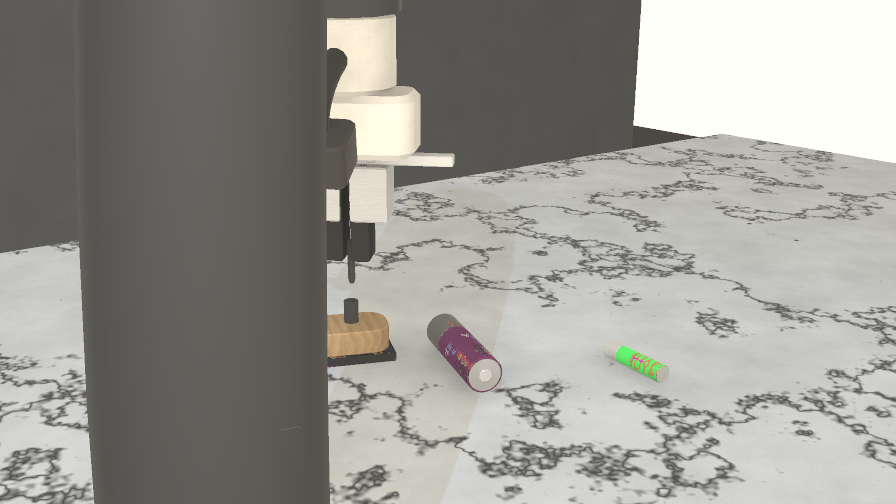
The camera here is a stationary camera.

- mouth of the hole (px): (351, 300)
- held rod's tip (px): (351, 282)
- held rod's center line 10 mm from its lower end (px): (351, 266)
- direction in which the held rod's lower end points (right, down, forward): [0.00, 0.97, 0.25]
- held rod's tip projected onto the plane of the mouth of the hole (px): (352, 298)
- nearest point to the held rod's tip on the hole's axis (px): (350, 284)
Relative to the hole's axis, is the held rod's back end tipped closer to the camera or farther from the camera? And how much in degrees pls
Can't tell exactly from this view: somewhere between 21.0 degrees closer and 10.0 degrees farther. A closer look or another angle would help.
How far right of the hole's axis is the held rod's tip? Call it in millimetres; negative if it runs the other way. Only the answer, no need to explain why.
1
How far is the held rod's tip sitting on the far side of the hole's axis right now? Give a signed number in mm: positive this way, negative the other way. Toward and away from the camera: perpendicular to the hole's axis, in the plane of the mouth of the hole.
3
